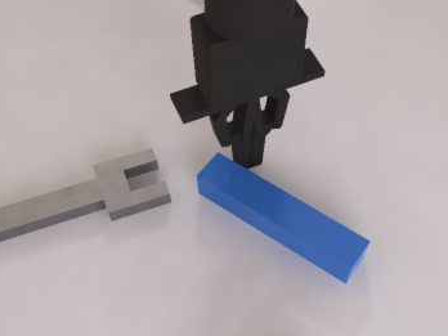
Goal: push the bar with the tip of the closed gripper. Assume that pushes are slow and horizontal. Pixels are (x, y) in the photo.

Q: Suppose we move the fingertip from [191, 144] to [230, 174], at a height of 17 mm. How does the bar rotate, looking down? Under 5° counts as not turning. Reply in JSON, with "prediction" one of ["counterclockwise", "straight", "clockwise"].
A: {"prediction": "straight"}

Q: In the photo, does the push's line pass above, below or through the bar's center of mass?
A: Through it
